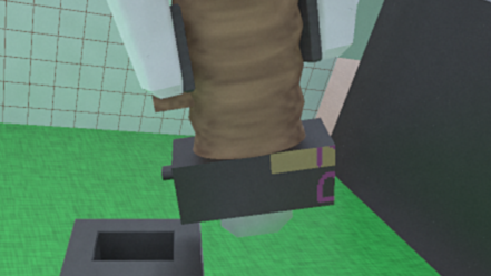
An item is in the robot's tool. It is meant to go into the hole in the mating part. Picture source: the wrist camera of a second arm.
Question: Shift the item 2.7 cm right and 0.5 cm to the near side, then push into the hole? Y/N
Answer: No. That move goes the wrong way. Tilt the item's rear end 9° right, pivoting on its tip. Shift the item 2.7 cm left and 0.5 cm to the near side. Then push it straight in.

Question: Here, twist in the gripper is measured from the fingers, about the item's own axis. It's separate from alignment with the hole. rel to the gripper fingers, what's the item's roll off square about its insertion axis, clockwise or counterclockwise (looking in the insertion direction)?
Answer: clockwise

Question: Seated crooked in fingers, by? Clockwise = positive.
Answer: +14°

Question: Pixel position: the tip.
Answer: [256, 228]

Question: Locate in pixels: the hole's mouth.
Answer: [134, 245]

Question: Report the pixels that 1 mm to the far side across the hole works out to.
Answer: 2.5

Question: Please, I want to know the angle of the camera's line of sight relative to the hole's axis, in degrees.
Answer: 57°

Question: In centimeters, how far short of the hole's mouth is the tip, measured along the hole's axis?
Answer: 0.2 cm

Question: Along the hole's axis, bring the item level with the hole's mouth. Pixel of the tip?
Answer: [255, 236]
